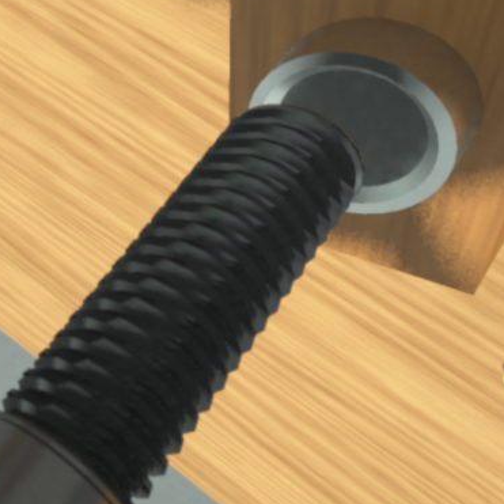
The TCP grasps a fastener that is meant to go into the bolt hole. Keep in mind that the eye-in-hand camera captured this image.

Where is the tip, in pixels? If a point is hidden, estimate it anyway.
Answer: (291,157)

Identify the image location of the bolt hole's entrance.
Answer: (341,138)

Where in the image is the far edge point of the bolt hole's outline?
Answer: (307,179)

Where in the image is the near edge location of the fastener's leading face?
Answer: (322,116)

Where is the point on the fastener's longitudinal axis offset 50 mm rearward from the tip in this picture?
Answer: (87,427)

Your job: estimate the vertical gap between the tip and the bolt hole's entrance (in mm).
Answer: 9.8 mm

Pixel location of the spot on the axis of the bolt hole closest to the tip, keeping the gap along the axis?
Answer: (310,178)

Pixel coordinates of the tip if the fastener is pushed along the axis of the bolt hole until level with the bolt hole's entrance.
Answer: (323,117)

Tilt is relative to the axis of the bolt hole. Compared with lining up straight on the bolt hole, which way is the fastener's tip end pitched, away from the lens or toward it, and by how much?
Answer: Toward the lens, 2°

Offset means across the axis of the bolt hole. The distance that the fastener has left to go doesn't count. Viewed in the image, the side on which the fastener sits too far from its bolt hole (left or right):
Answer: Left

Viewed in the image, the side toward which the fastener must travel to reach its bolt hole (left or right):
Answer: Right

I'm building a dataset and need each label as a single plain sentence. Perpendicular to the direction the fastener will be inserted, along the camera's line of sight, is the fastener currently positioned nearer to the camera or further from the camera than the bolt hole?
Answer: It is positioned nearer to the camera.
